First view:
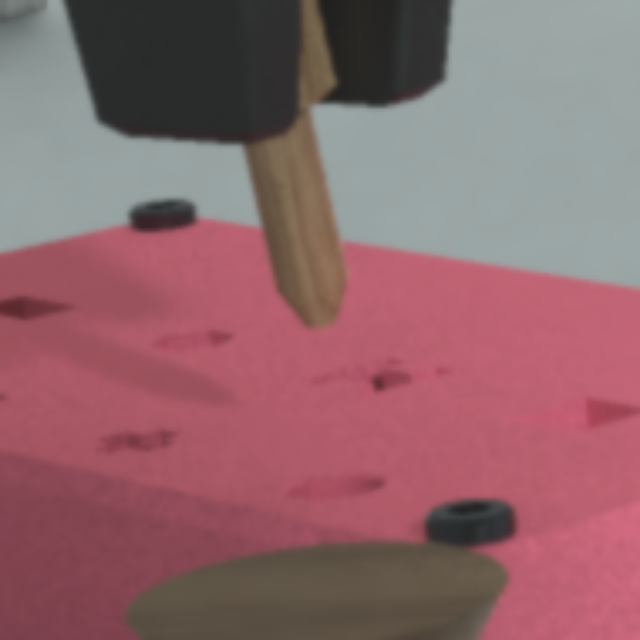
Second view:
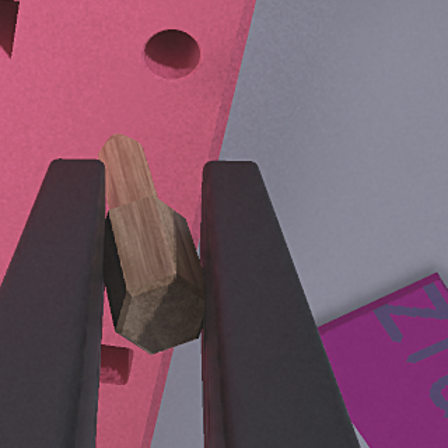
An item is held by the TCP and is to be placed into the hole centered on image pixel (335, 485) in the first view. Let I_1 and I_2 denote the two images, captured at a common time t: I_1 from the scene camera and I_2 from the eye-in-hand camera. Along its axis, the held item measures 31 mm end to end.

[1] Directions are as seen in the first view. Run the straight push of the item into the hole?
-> No. Swing the item's rear end 7 deg right and 8 deg to the far side, pivoting on its tip. Move the item 8.7 mm to the near side. Then guide it straight in.
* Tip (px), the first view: (321, 322)
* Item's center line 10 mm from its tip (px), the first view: (292, 196)
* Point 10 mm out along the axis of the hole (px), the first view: (323, 351)
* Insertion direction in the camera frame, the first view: [0.06, 0.98, 0.19]
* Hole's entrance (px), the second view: (172, 55)
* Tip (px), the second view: (117, 142)
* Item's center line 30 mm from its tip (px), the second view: (163, 312)
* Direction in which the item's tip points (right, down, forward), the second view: [-0.19, -0.40, 0.90]
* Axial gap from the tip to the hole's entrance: 10.2 mm
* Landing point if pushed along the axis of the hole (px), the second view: (120, 97)
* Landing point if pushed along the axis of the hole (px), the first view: (334, 456)
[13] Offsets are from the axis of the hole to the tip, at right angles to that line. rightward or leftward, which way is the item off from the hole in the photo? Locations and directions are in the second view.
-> leftward
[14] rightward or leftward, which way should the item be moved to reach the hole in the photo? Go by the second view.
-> rightward
